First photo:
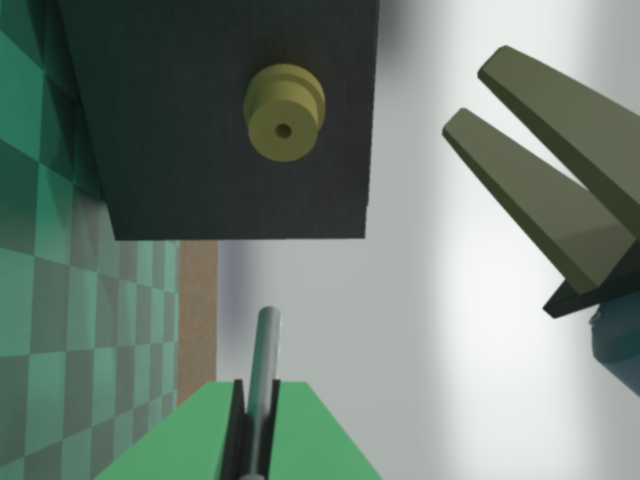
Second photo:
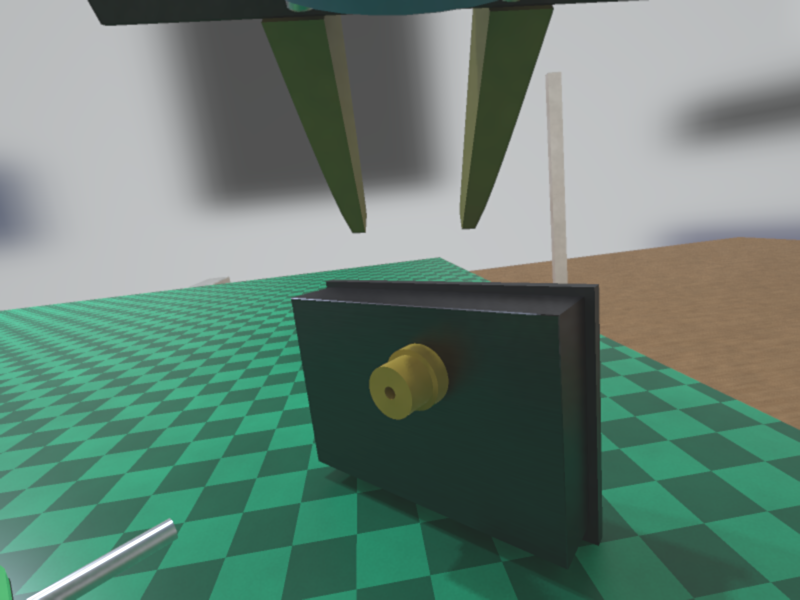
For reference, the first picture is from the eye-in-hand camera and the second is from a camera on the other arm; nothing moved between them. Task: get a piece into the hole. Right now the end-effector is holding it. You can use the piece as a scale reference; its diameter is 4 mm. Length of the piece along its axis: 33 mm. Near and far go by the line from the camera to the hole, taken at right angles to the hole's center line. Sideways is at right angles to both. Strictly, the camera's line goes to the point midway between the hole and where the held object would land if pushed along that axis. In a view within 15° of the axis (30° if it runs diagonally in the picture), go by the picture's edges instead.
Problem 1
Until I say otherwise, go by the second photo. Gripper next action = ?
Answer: Tilt the piece's back end 4.2 degrees nearer to the camera, pivoting on its tip. Shift the piece 0.6 mm toward the top of the picture. Then guide it straight in.
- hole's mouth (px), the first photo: (283, 131)
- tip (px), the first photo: (270, 315)
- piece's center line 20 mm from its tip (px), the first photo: (261, 404)
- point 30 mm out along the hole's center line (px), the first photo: (278, 199)
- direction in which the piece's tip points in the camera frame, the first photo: [0.00, -0.54, 0.84]
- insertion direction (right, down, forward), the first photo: [-0.01, -0.61, 0.79]
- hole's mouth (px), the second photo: (389, 393)
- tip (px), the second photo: (173, 528)
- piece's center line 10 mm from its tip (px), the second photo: (111, 564)
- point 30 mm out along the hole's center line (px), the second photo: (312, 440)
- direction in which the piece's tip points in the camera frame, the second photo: [0.67, -0.24, 0.70]
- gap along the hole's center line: 64.0 mm
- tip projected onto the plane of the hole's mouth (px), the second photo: (391, 394)
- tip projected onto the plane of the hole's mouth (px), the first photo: (282, 133)
